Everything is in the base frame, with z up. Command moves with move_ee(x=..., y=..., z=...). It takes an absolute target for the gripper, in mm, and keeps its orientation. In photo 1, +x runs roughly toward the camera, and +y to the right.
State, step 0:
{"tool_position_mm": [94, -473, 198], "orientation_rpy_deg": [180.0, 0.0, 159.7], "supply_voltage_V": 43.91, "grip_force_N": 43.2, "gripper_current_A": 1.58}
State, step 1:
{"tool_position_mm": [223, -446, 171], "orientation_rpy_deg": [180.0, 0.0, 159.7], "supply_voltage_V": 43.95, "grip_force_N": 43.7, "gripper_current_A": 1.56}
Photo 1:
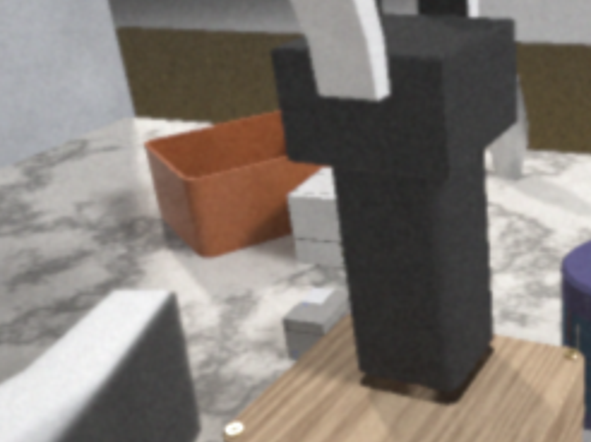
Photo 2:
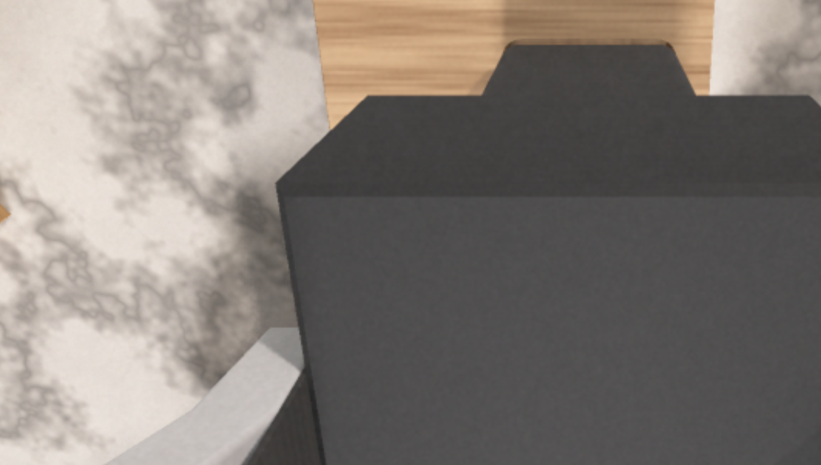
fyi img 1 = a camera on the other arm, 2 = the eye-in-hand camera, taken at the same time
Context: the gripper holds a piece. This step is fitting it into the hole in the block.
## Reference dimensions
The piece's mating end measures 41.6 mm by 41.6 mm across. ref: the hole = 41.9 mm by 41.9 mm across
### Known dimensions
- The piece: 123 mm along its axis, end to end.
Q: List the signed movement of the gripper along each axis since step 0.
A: [129, 27, -27]
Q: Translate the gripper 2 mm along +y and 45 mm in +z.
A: move_ee(x=223, y=-444, z=216)
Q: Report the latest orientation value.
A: [180.0, 0.0, 159.7]
